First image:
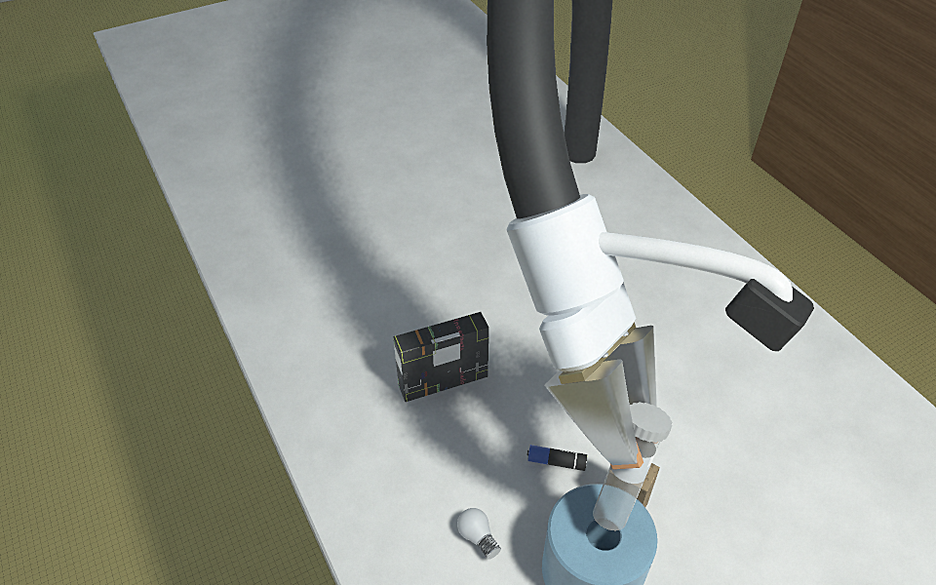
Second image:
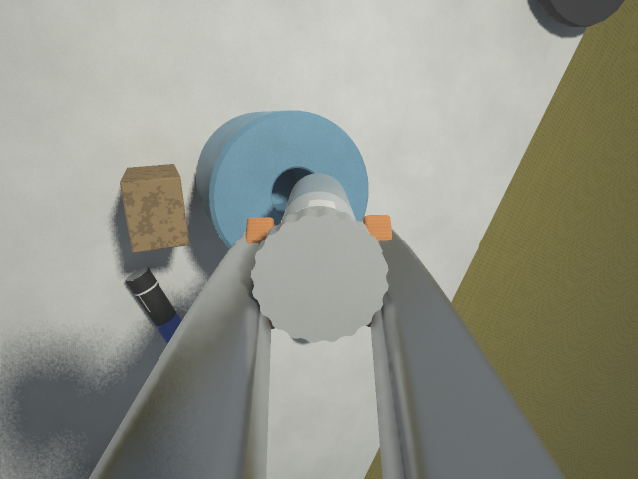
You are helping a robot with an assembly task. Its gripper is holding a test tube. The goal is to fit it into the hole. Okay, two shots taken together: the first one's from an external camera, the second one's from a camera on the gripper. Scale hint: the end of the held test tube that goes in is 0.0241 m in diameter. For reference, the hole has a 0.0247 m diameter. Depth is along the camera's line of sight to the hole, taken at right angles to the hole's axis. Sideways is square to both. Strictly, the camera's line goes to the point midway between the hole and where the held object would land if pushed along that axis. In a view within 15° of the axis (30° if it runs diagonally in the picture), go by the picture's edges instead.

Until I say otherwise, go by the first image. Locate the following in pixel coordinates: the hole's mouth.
(603,533)
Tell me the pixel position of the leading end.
(609,518)
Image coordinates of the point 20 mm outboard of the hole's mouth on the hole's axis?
(607,520)
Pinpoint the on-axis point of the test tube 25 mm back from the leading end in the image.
(619,492)
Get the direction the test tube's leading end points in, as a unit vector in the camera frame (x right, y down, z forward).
[-0.19, 0.85, 0.50]
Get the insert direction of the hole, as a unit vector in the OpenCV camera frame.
[0.00, 0.68, 0.73]
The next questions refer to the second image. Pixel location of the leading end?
(318,201)
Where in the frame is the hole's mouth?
(297,193)
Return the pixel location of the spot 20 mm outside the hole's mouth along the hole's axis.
(311,201)
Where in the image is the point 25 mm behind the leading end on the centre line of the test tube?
(318,214)
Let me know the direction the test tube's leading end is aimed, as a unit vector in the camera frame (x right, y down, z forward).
[-0.01, -0.27, 0.96]
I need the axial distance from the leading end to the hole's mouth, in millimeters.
26 mm
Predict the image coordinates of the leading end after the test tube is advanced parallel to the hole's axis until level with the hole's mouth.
(299,191)
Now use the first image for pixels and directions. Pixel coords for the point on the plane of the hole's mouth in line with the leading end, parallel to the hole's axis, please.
(604,535)
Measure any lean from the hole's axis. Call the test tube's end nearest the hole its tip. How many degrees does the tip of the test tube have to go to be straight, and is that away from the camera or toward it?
19°, away from the camera
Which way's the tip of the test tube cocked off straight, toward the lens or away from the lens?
Toward
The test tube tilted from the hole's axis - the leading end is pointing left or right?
Left
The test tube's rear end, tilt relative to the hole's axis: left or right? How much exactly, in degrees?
Right, 5 degrees
